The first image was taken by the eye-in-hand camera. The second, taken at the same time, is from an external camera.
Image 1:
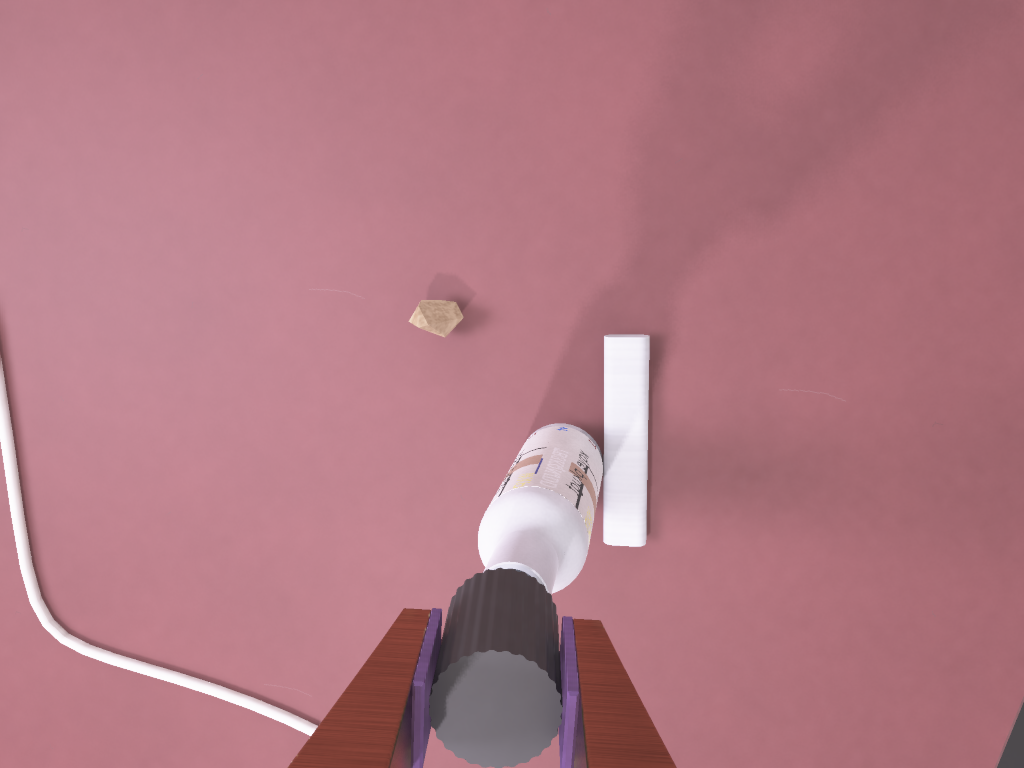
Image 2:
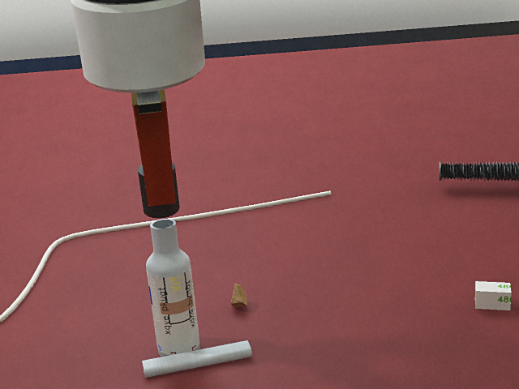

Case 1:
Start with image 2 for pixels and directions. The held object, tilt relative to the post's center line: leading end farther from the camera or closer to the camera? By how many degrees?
9 degrees farther
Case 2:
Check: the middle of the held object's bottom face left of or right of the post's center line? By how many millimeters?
0.4 mm right
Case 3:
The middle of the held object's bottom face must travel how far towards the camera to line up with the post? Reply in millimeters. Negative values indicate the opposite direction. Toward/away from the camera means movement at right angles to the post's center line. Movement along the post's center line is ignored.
0.3
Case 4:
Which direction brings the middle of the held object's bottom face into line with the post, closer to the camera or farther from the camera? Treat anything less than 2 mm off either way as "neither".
neither
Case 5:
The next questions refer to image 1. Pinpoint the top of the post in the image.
(512, 596)
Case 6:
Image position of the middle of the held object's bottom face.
(502, 618)
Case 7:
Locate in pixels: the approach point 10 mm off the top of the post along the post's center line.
(504, 619)
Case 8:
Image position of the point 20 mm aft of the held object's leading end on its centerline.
(498, 674)
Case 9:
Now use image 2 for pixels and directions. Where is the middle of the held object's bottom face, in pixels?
(161, 208)
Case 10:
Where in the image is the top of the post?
(162, 223)
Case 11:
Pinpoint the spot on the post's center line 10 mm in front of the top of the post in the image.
(161, 209)
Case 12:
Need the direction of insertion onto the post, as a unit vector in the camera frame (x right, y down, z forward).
[0.07, 0.93, 0.37]
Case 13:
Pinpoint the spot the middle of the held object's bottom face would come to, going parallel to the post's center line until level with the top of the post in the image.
(163, 223)
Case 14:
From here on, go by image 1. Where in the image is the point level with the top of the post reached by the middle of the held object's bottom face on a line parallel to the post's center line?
(511, 594)
